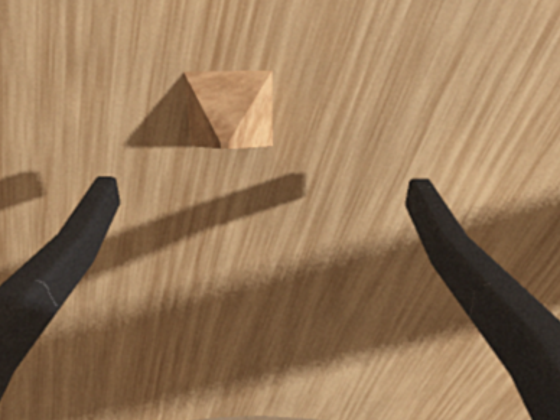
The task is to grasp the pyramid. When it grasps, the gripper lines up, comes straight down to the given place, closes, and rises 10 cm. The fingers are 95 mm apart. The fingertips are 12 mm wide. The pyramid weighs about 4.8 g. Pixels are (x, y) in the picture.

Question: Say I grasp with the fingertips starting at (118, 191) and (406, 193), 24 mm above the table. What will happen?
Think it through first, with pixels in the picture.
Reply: Way in: clear.
Between the pads: nothing. They close 18 mm short of it.
Answer: The fingers miss it, and close on air.
